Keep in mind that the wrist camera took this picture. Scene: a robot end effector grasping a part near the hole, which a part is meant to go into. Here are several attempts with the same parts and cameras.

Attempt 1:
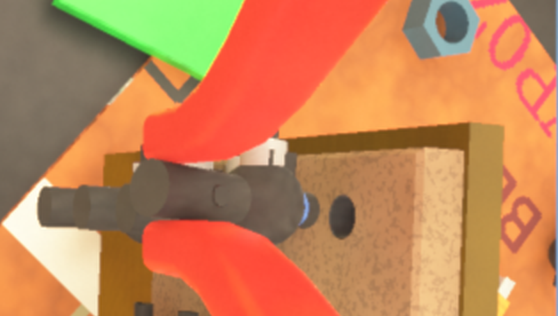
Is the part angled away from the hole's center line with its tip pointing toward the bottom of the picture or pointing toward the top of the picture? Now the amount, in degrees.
down, 3.7°
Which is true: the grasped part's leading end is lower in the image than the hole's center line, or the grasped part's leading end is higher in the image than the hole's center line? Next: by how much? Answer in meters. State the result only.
higher, 0.0008 m
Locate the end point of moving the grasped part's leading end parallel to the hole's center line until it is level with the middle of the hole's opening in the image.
(333, 211)
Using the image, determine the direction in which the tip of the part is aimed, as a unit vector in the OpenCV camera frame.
[0.75, 0.10, 0.65]

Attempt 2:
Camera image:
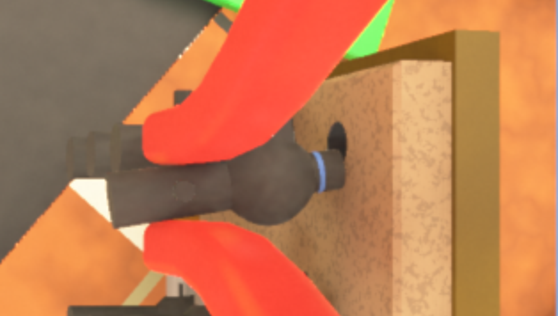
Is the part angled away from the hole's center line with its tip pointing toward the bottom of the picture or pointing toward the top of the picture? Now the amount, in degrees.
up, 8.3°
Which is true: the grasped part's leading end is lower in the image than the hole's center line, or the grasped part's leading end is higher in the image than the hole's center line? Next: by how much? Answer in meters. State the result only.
lower, 0.0036 m
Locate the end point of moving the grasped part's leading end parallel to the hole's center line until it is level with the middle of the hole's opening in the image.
(343, 169)
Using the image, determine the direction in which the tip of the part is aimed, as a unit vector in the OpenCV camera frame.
[0.98, -0.14, 0.11]

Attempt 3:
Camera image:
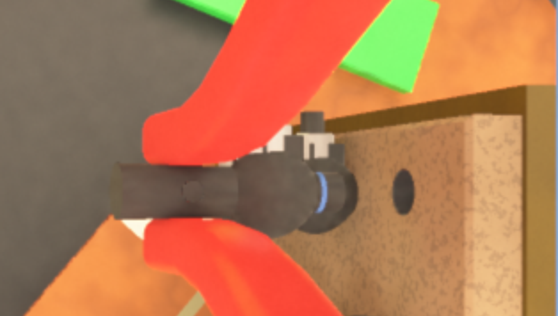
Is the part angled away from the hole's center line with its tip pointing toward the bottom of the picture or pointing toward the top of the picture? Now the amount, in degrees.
0.0°
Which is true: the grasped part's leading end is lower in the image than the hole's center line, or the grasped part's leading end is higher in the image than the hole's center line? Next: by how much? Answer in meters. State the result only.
0.0000 m
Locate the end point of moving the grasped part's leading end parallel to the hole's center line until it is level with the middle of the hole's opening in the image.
(403, 192)
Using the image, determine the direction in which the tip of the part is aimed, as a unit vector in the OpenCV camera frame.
[0.97, 0.00, 0.24]

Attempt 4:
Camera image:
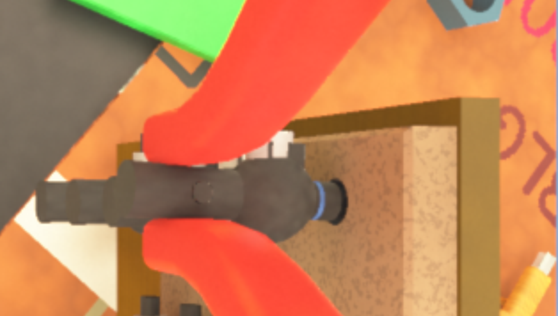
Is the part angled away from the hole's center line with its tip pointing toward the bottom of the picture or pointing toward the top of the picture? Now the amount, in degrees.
down, 3.2°
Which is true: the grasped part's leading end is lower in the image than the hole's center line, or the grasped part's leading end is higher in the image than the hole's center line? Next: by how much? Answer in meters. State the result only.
0.0000 m
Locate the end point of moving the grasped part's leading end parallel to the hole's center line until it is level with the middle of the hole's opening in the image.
(334, 201)
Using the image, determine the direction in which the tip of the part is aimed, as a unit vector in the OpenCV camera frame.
[0.93, 0.06, 0.37]

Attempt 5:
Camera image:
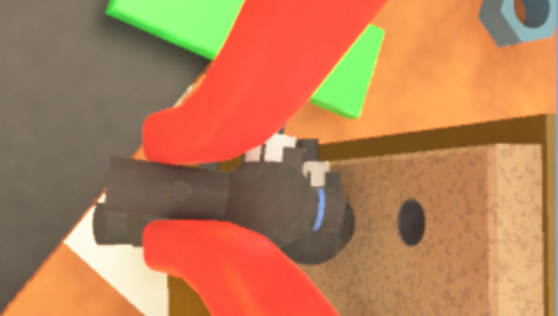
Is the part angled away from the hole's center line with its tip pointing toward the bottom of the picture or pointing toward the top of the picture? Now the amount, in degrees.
down, 7.1°
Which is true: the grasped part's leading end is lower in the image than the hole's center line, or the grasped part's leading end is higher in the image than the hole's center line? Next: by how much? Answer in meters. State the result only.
higher, 0.0016 m
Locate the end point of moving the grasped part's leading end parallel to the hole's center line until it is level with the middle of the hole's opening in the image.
(406, 211)
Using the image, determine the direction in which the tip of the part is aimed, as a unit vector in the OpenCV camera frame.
[0.99, 0.12, 0.05]

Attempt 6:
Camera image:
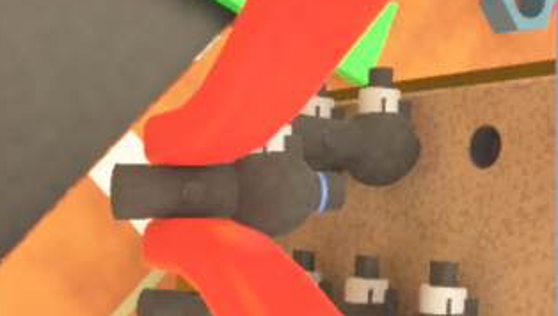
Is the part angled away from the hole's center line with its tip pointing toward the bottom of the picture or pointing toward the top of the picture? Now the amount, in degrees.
up, 5.7°
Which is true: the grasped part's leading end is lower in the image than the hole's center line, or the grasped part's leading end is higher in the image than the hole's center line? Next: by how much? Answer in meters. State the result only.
lower, 0.0100 m
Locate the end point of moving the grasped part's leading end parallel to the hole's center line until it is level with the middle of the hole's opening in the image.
(474, 206)
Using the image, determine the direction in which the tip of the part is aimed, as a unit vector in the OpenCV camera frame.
[0.97, 0.00, 0.24]

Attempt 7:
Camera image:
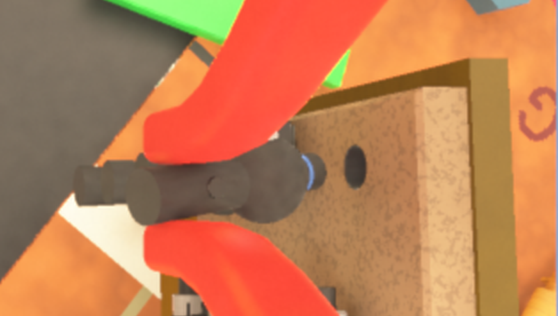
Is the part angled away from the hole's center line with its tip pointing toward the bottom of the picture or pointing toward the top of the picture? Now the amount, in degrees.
up, 5.3°
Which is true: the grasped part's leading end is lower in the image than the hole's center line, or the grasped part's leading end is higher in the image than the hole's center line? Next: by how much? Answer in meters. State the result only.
lower, 0.0005 m
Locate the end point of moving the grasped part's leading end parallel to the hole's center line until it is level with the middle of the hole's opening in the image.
(351, 170)
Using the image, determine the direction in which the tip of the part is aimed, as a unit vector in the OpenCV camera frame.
[0.80, -0.12, 0.58]

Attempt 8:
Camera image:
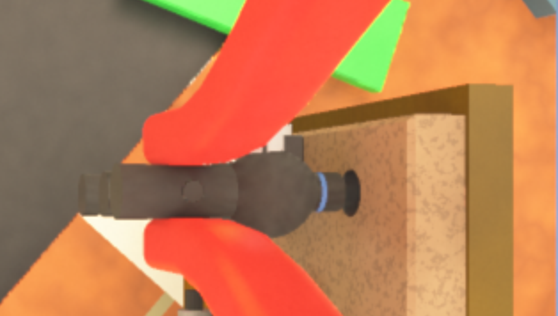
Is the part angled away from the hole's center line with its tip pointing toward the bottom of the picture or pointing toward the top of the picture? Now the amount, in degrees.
up, 0.1°
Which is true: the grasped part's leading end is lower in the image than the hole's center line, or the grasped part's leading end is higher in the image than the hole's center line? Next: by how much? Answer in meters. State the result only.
higher, 0.0002 m
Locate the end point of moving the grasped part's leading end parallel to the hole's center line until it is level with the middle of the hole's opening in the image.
(349, 191)
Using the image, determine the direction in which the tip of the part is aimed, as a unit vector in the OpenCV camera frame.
[0.97, 0.00, 0.24]
